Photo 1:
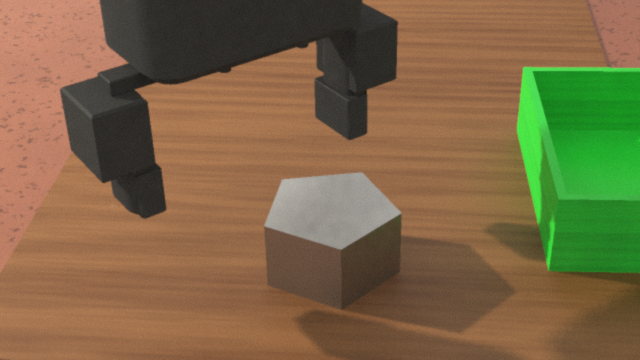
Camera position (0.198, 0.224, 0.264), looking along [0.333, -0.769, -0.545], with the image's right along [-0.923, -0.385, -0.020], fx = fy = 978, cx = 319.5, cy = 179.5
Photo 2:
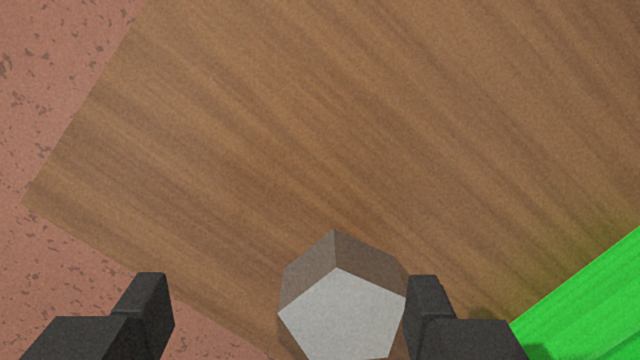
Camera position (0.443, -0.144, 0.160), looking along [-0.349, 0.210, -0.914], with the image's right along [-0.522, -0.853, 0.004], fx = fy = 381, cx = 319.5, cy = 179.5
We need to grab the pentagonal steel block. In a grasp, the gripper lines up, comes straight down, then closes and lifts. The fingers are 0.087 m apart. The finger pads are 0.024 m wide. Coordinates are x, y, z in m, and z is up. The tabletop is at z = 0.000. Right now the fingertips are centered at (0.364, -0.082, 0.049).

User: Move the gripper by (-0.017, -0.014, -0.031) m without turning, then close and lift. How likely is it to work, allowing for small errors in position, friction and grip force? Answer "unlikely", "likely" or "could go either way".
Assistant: could go either way
